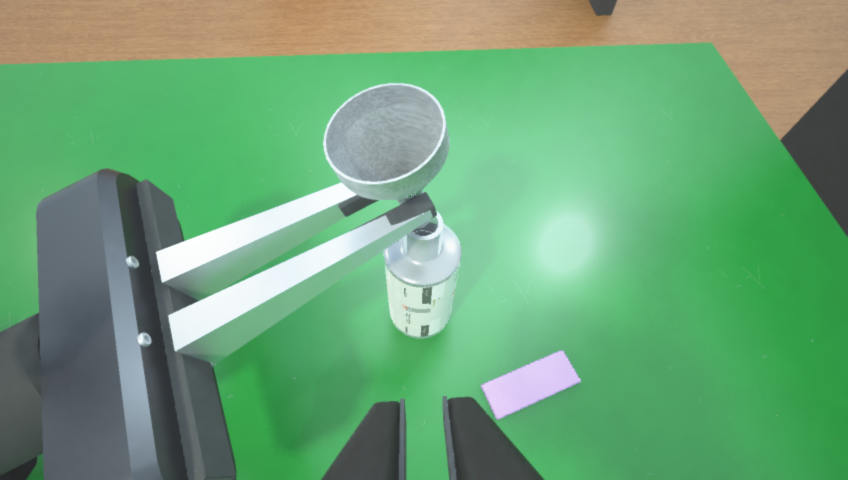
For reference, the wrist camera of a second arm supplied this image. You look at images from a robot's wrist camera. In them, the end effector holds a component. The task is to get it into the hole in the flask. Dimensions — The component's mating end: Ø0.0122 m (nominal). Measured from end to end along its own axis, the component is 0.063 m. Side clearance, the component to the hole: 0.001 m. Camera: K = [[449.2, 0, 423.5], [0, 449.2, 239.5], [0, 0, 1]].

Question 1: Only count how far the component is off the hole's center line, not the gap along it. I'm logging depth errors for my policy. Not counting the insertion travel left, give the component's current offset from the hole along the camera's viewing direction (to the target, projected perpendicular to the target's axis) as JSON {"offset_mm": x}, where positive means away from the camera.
{"offset_mm": 1}

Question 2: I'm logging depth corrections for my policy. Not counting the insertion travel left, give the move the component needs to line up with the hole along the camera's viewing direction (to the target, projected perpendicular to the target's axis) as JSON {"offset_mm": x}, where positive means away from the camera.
{"offset_mm": -1}
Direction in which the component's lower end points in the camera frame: [0.19, 0.43, 0.88]

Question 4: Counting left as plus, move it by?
-2 mm

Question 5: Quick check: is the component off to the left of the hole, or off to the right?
It's off to the left.
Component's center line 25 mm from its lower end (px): [407, 190]
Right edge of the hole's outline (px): [438, 223]
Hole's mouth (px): [423, 223]

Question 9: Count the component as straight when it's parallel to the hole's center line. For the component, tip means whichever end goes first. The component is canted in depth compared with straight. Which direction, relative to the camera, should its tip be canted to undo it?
Toward the camera

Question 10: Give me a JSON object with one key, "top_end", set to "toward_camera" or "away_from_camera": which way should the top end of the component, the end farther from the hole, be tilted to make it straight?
{"top_end": "away_from_camera"}

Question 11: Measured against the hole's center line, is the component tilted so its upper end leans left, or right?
Left

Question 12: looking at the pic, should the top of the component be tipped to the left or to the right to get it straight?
right
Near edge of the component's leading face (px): [419, 228]
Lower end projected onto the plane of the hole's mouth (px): [419, 221]
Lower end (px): [419, 218]
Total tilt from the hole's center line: 14 degrees
